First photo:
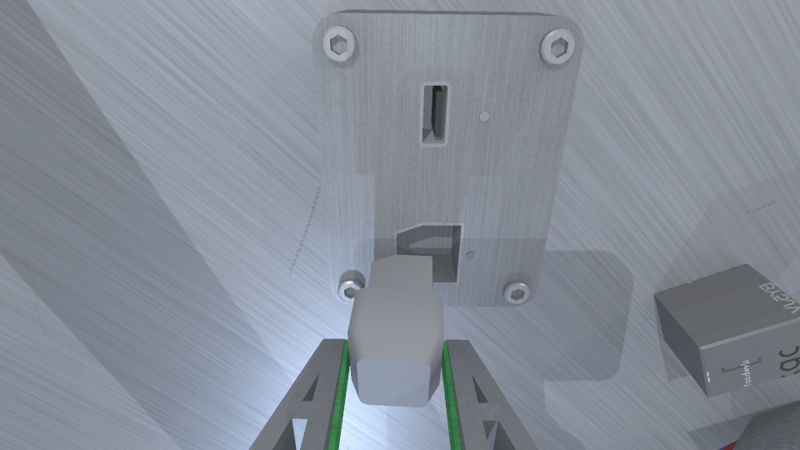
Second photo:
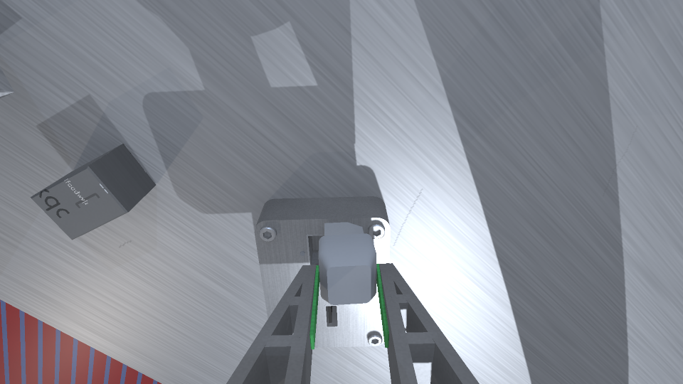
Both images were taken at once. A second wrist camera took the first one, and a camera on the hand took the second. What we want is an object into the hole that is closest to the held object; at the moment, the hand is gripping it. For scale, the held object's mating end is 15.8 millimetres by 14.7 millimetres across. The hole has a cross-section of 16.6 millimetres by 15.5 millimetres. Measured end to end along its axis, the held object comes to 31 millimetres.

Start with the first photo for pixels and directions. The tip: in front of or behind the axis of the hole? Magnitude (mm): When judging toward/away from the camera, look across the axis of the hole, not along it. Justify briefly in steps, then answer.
The first photo: tip at (401, 279), hole at (427, 254)
The second photo: tip at (343, 240), hole at (328, 252)
Let g be the gap along the axis, d the offset away from the first photo's camera, and s the offset to the right in the first photo
s ≈ -6.9 mm
In the first photo it looks 5.4 mm out along the axis: 0.53 g + 0.85 d + 0.05 s = 5.4
In the second photo it looks -5.2 mm out along the axis: 0.58 g - 0.8 d + 0.13 s = -5.2
Solving: g = 1.0 mm, d = 6.1 mm
Answer: behind, 6.1 mm

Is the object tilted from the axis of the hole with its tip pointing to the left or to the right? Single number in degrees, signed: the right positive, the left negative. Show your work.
Tip at (401, 279)
30 mm back along its center line: (393, 379)
If it were straight, that would be at (402, 368)
The difference has a component of 9.3 px to the left
At about 5.13 px/mm, that's 9.3 / 5.13 = 1.8 mm
Its back end leans asin(1.8 / 30) = 3° that way, so its tip points to the right
Answer: 3

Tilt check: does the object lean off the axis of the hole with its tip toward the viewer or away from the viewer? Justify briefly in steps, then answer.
If it were straight, the object would be seen about 35° from end-on
It's seen about 41° from end-on
Its back end leans 41 - 35 = 6° away from the viewer, so its tip points toward the viewer
Answer: toward
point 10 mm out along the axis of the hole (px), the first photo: (430, 277)
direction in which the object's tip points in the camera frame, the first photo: [0.05, -0.56, 0.83]
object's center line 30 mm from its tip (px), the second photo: (349, 283)
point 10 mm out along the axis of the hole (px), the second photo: (327, 268)
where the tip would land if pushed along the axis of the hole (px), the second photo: (343, 238)
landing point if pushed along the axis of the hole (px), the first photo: (401, 276)

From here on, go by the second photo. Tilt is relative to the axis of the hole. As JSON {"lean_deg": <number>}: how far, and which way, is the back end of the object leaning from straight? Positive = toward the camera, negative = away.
{"lean_deg": 6}

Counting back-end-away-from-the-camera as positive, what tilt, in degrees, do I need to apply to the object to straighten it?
6 degrees
